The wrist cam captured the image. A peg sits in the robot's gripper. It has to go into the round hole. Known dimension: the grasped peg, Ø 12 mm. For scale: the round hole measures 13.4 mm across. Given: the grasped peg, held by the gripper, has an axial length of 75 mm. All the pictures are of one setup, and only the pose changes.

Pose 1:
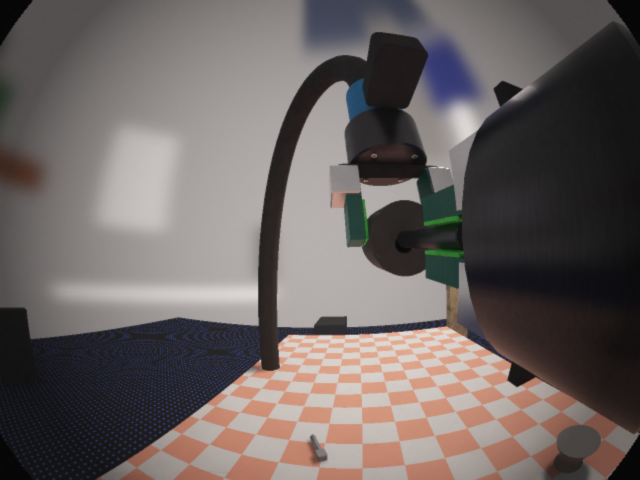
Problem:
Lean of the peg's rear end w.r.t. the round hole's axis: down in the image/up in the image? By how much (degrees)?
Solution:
0°
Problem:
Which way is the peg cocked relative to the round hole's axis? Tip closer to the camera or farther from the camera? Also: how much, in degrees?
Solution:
0°
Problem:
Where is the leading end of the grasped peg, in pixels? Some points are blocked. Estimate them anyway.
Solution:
(404, 239)
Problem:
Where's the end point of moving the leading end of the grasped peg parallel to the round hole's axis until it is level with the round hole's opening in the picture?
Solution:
(404, 239)

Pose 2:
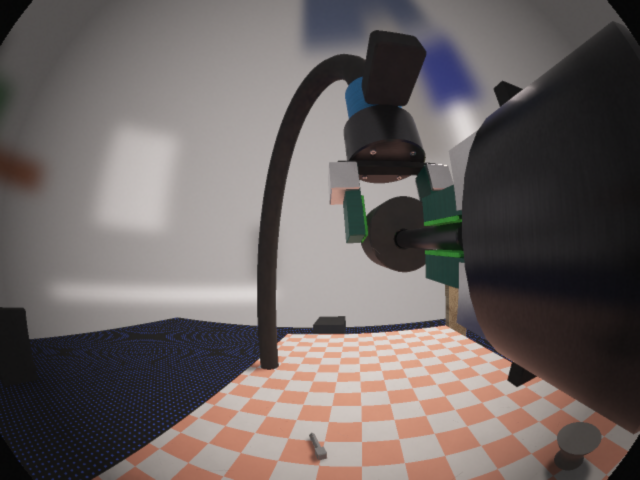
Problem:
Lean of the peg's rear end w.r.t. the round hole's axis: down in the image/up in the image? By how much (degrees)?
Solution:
0°
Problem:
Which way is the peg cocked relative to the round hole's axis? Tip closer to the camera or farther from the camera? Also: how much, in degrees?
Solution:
0°
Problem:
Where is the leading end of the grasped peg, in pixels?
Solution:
(404, 239)
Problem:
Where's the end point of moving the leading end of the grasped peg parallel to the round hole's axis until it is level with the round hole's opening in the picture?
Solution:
(403, 239)

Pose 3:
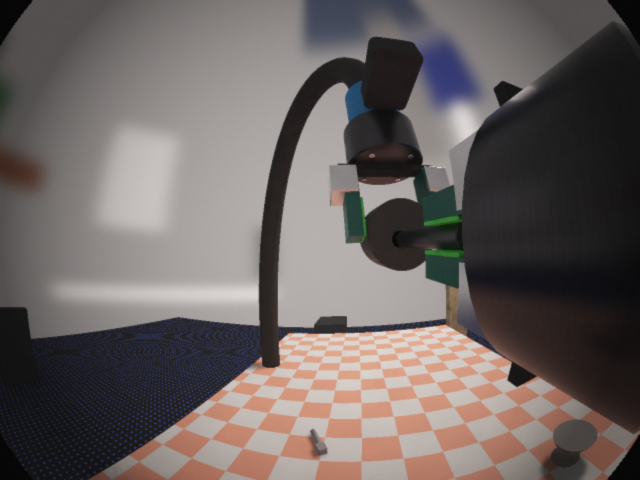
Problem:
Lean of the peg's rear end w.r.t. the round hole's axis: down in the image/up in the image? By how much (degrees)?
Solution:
0°
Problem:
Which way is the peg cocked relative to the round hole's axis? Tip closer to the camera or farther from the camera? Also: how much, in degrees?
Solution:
0°
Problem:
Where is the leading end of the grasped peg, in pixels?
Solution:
(404, 239)
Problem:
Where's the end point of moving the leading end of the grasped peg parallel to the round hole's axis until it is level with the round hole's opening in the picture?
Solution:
(400, 239)
